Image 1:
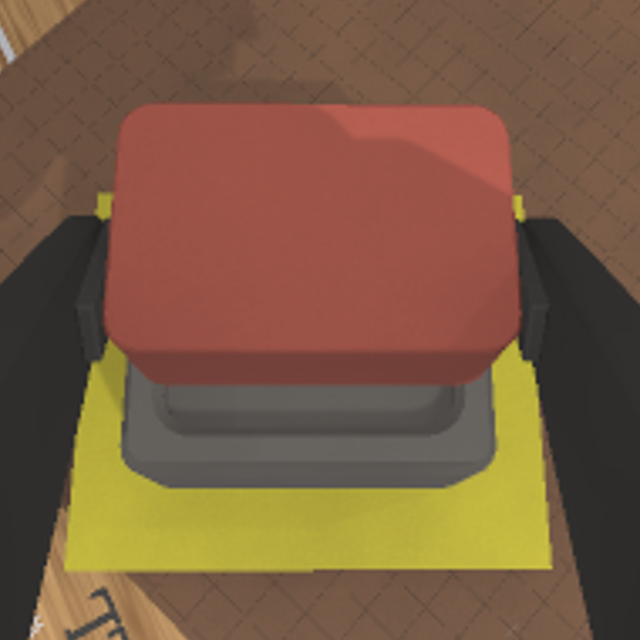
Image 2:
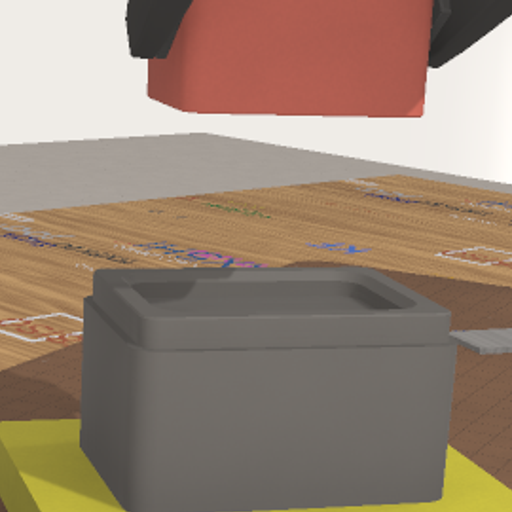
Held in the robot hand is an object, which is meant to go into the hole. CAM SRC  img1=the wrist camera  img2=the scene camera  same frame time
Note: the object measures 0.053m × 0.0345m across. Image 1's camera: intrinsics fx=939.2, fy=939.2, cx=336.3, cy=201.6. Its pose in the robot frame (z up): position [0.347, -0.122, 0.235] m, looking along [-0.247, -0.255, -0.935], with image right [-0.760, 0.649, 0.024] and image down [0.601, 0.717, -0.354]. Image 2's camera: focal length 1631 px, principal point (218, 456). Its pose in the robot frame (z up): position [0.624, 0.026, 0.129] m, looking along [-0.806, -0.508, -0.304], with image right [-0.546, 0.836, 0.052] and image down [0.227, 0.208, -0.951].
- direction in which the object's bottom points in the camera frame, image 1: [-0.02, 0.36, 0.93]
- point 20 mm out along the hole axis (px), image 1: (309, 302)
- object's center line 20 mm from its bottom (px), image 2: (289, 9)
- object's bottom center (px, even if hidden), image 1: (313, 273)
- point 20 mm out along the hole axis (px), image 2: (272, 199)
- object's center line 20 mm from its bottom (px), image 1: (313, 231)
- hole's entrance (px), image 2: (267, 289)
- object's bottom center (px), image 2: (283, 106)
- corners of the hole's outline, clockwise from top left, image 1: (171, 238), (447, 238), (456, 425), (160, 425)
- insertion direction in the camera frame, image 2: [-0.05, 0.95, 0.30]
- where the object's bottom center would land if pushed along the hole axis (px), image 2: (271, 290)
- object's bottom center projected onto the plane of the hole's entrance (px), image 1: (313, 331)
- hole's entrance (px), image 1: (309, 328)
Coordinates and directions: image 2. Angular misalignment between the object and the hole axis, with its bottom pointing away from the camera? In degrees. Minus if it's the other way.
0
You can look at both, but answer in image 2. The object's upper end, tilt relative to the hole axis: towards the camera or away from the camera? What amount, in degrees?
0 degrees
